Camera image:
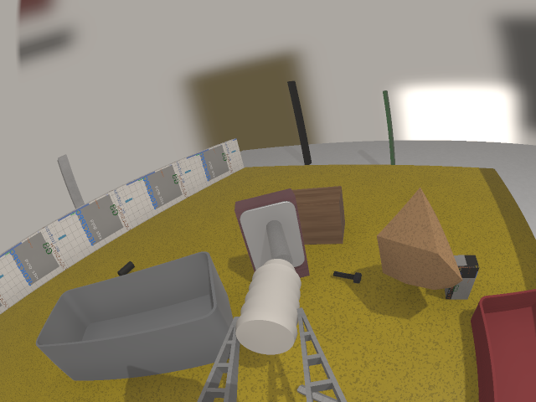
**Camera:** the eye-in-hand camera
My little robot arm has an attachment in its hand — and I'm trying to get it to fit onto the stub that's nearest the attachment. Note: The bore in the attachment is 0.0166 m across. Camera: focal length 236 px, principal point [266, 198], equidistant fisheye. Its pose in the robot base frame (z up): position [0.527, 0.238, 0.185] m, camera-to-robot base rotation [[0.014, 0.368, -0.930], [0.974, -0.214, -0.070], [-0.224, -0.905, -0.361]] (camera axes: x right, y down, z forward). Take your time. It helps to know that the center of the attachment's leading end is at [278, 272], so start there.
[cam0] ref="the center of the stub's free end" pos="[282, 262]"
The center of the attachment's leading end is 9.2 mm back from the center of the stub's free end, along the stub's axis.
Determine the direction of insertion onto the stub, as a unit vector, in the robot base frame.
[-1.00, -0.07, 0.00]
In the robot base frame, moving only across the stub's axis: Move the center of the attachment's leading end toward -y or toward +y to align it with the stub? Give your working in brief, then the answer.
Move to the right ≈ 4.8 mm, along [-0.07, 1.00, -0.02]
Move further from the camera ≈ -0.8 mm, along [0.00, -0.02, -1.00]
y: 4.8 × 1.0 + -0.8 × -0.02 = 4.8 mm
So: +y
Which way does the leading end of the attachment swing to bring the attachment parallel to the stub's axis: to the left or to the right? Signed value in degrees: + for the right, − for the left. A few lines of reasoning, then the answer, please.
Leading end at [278, 272]
50 mm back along its center line: [267, 324]
If it were straight, that would be at [289, 326]
The difference has a component of 20.8 px to the left
At about 1.81 px/mm, that's 20.8 / 1.81 = 11.5 mm
Its tail end leans asin(11.5 / 50) = 13° that way, so its leading end points to the right
So: -13
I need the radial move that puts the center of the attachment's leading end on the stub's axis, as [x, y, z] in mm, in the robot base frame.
[-0.3, 4.8, 0.7]
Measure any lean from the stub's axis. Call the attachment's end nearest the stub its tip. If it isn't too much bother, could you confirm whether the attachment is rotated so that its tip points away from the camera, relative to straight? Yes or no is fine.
Yes
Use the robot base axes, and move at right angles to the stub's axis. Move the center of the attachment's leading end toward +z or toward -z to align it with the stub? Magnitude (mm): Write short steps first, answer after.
Move to the right ≈ 4.8 mm, along [-0.07, 1.00, -0.02]
Move further from the camera ≈ -0.8 mm, along [0.00, -0.02, -1.00]
z: 4.8 × -0.02 + -0.8 × -1.0 = 0.7 mm
So: 0.7 mm +z
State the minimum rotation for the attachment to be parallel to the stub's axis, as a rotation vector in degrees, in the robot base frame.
[0, 5, 13]
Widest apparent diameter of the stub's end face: 20 px
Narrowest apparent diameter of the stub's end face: 16 px
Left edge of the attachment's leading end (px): [261, 274]
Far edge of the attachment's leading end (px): [281, 285]
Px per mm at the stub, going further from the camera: 1.0
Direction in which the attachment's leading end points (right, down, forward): [0.16, -0.32, 0.93]
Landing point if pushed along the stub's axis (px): [276, 265]
